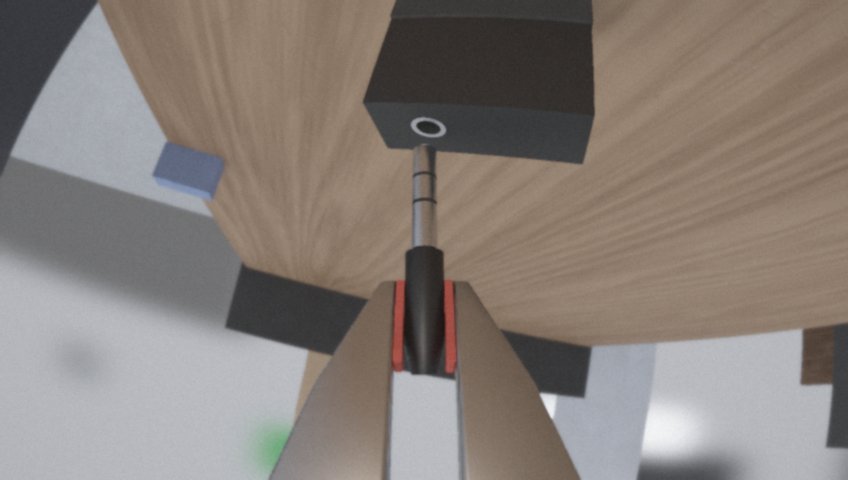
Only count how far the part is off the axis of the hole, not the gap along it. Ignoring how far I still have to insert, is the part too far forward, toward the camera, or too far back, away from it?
It's too far back.
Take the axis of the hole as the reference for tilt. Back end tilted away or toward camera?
toward
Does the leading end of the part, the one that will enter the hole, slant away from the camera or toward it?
away
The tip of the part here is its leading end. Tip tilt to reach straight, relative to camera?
5° toward the camera.
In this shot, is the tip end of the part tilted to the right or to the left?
It's tilted to the left.
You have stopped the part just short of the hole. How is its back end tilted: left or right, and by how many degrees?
Right, 10°
